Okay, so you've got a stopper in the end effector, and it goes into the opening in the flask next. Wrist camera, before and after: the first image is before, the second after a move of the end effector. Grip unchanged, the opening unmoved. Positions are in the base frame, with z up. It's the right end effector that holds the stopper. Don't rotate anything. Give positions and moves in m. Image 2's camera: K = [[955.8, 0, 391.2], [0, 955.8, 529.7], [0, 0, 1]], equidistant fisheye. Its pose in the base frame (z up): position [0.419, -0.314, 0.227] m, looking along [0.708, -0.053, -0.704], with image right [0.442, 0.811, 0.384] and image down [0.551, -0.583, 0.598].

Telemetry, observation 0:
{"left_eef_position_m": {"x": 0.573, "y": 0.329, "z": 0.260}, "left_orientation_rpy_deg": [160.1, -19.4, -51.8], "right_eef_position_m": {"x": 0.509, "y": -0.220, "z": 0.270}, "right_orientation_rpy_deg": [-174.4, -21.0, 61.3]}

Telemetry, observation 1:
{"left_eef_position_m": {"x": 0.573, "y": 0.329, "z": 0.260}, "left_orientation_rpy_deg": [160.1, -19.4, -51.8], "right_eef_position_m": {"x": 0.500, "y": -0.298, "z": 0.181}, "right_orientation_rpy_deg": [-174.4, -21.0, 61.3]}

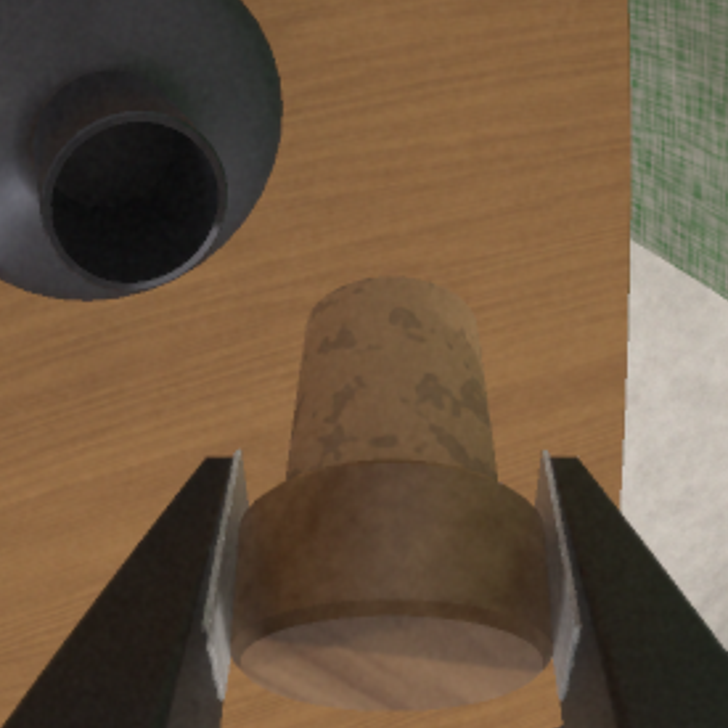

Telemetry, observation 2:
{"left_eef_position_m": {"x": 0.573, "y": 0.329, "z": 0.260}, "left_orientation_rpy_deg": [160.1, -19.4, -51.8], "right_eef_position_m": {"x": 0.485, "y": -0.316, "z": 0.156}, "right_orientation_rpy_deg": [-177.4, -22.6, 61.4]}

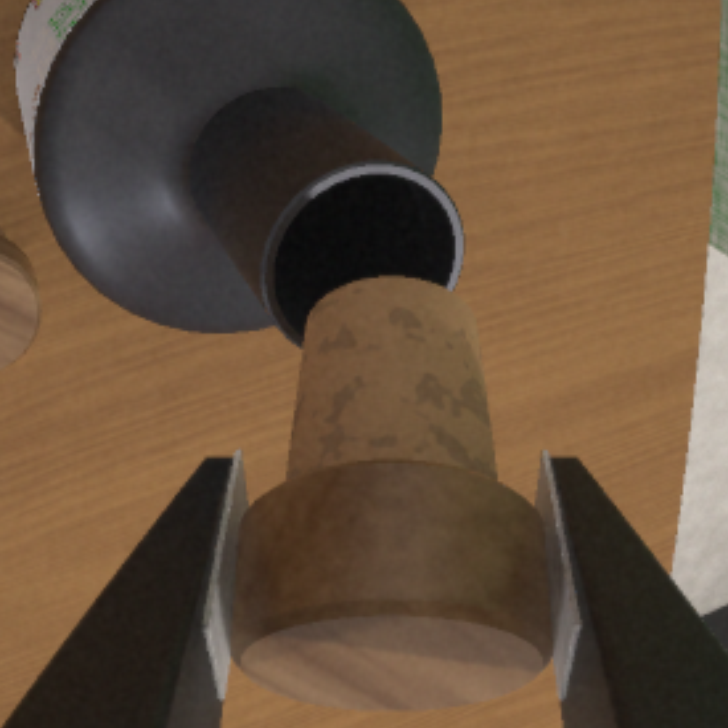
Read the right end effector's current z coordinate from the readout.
0.156 m
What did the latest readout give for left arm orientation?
[160.1, -19.4, -51.8]
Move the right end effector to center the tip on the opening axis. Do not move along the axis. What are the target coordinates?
{"x": 0.480, "y": -0.314, "z": 0.156}
